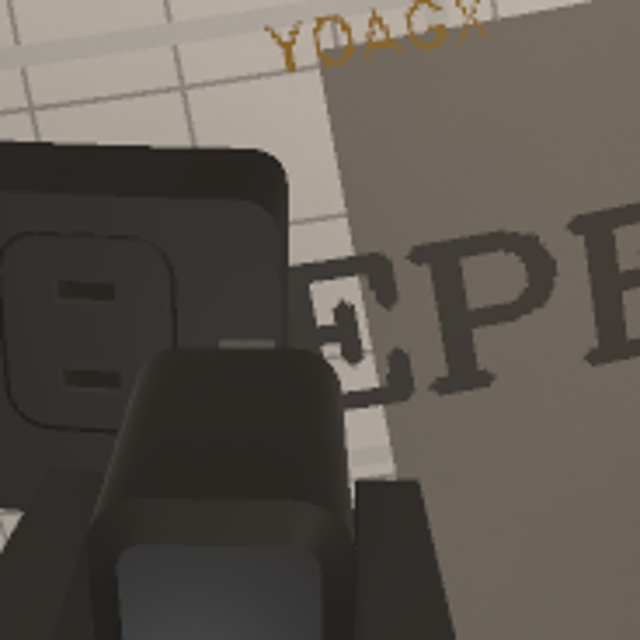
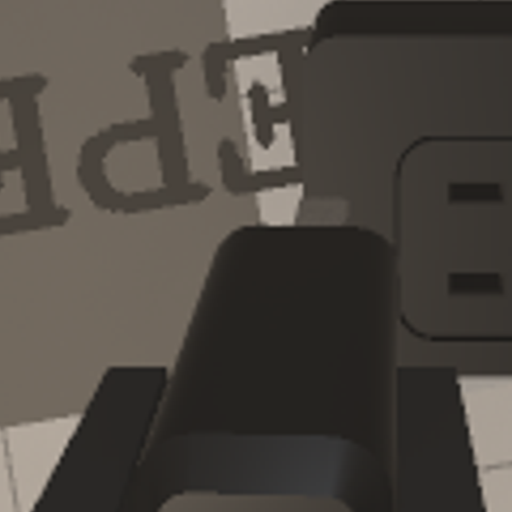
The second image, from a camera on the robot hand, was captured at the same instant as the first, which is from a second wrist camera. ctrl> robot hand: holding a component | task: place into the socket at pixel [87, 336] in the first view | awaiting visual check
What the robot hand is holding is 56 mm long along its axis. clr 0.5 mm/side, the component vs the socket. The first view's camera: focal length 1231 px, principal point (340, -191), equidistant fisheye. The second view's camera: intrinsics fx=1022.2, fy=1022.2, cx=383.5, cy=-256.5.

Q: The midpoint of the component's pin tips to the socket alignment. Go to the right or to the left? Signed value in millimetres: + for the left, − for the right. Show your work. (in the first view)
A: Leading end at (248, 392), socket at (87, 336)
Gap along the axis ≈ 8.8 mm
Pushed straight in, it lands at (253, 361)
Its miss has a component of 165.8 px to the right
Scale that way ≈ 7.99 px/mm
Offset = 165.8 / 7.99 = 20.8 mm
So: 20.8

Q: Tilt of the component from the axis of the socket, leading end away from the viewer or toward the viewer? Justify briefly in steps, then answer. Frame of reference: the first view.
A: If it were straight, the component would be seen about 28° from end-on
It's seen about 25° from end-on
Its tail end leans 28 - 25 = 3° toward the viewer, so its leading end points away from the viewer
So: Away

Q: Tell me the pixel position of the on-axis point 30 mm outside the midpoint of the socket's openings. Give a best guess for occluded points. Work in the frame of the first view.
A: (33, 451)

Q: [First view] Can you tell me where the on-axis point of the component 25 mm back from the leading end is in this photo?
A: (239, 490)

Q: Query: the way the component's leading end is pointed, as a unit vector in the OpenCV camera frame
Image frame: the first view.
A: [-0.03, 0.05, 1.00]

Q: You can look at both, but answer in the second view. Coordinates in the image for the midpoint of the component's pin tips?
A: (323, 250)

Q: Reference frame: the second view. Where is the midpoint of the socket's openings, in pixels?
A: (477, 238)

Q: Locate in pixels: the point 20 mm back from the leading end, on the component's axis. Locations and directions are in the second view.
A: (307, 348)

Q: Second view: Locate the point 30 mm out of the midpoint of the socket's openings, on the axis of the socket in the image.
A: (502, 368)

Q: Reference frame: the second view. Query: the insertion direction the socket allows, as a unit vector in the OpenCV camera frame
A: [0.00, 0.01, 1.00]

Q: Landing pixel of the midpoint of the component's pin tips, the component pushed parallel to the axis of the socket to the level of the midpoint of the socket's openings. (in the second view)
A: (327, 219)

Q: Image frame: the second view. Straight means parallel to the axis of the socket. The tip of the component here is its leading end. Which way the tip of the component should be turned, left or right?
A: It should be turned to the left.

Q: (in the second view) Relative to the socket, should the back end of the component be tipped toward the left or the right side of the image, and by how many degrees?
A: Toward the right side, 2 degrees

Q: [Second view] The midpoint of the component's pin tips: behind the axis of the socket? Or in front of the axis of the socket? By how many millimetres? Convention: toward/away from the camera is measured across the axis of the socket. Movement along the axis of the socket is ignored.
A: 3.4 mm in front
